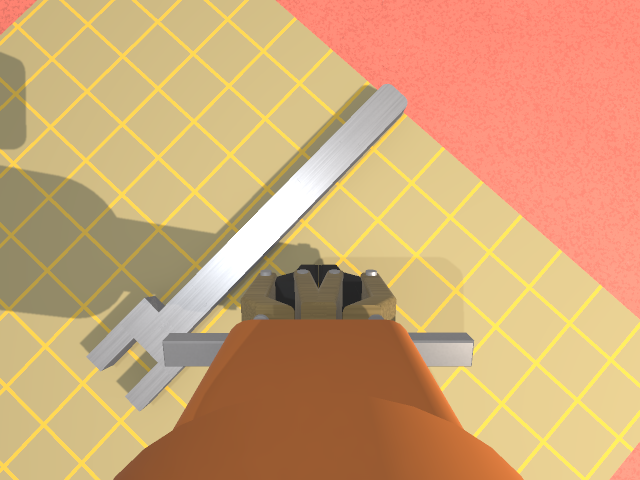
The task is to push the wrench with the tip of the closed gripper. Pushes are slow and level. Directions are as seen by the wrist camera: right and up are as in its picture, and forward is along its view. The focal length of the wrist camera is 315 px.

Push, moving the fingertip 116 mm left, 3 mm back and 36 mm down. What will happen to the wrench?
It slides, and turns clockwise by about 25° (seen from above).

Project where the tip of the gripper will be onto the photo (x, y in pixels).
(74, 364)

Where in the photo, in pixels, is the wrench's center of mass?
(249, 246)
